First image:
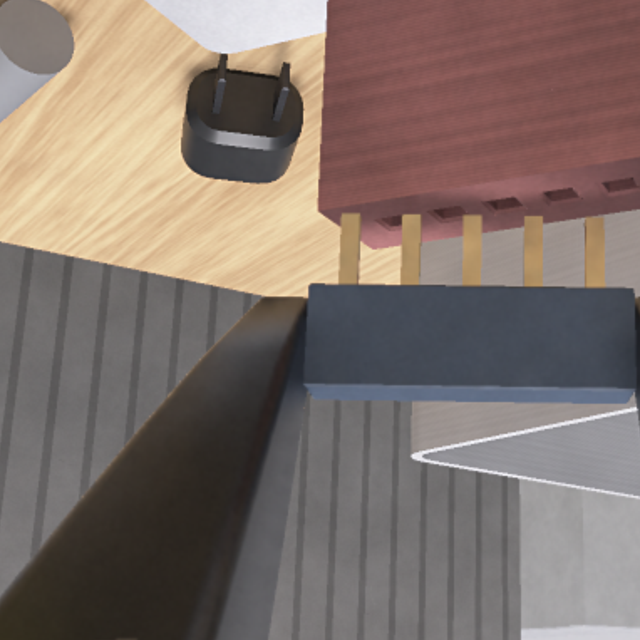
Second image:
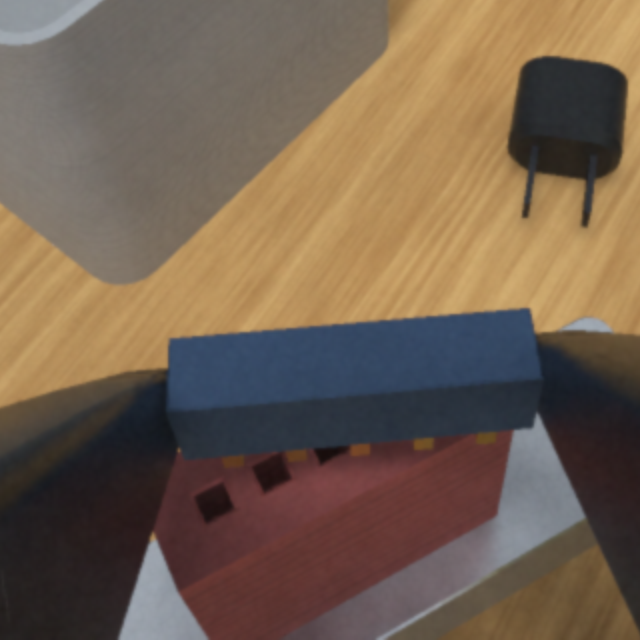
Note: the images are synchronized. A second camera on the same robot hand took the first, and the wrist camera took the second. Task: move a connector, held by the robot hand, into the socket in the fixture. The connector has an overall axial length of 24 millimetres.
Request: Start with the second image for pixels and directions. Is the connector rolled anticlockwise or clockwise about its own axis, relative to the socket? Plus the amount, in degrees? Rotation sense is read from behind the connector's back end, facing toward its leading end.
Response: 23 degrees clockwise

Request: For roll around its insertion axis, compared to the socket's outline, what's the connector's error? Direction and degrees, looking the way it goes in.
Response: Clockwise 23°

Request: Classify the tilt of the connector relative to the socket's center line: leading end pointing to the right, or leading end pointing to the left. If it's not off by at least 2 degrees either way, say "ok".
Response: ok

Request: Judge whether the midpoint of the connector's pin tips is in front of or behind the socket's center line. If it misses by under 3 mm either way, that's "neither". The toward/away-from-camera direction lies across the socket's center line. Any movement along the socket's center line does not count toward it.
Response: neither

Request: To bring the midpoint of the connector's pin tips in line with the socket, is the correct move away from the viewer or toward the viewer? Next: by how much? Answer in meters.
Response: 0.0022 m away

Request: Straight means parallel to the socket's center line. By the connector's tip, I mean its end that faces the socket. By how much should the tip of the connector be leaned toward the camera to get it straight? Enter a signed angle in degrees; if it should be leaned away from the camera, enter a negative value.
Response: -2°

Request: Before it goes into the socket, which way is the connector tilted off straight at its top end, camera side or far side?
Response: Far side
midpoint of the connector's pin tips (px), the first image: x=472, y=218
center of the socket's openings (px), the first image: x=504, y=206
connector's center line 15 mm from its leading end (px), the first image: x=471, y=328
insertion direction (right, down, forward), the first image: [0.00, -0.95, 0.31]
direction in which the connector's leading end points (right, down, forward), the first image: [0.01, -0.96, 0.27]
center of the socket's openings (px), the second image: x=327, y=442
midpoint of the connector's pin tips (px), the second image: x=360, y=446
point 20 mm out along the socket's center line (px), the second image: x=316, y=377
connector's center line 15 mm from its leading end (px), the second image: x=356, y=393
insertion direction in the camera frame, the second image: [0.01, 0.59, 0.81]
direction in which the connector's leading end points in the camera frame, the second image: [0.00, 0.62, 0.78]
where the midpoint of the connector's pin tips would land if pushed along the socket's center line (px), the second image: x=361, y=453
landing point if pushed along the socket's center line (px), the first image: x=472, y=200
